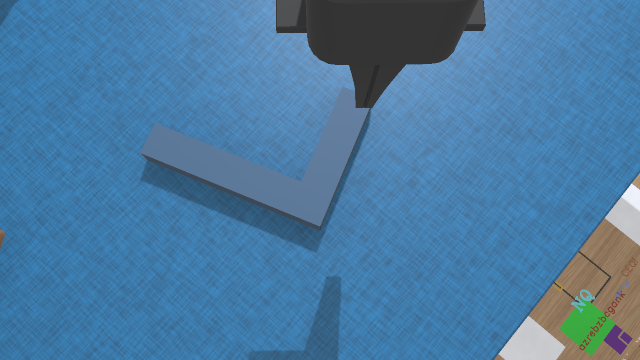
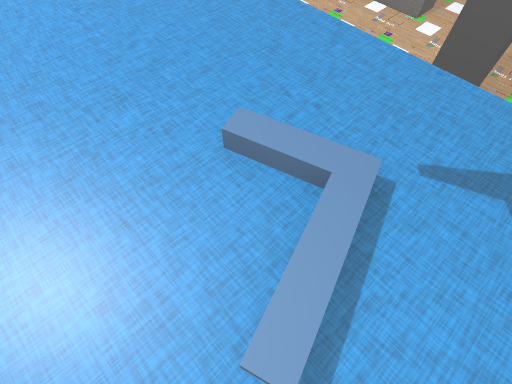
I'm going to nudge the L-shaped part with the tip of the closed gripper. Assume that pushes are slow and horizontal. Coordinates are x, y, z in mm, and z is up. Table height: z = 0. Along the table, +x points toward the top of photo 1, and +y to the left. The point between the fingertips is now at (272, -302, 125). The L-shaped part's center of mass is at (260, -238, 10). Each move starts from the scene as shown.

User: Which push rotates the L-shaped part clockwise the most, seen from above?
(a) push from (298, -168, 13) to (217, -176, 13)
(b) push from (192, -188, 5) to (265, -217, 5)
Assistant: (b)

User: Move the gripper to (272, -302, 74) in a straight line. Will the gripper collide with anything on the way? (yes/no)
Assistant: no

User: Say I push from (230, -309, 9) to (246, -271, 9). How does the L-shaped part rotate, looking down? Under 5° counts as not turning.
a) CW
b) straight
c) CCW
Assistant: b

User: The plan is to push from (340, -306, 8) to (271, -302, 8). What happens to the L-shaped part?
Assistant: It slides, and turns clockwise by about 20° (seen from above).

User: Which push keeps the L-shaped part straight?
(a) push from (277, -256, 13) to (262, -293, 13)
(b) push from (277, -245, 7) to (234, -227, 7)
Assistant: (b)

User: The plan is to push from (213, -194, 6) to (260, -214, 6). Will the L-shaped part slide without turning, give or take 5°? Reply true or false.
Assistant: false

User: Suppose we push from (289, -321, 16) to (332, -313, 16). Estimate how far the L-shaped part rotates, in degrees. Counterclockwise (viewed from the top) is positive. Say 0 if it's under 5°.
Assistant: 8

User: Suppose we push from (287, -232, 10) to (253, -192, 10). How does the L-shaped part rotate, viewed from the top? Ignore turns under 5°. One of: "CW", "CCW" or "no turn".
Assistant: CCW

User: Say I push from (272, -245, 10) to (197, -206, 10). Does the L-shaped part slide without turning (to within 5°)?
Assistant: Yes

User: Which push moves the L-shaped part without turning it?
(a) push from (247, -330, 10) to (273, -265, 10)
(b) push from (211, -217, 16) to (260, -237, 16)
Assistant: (b)
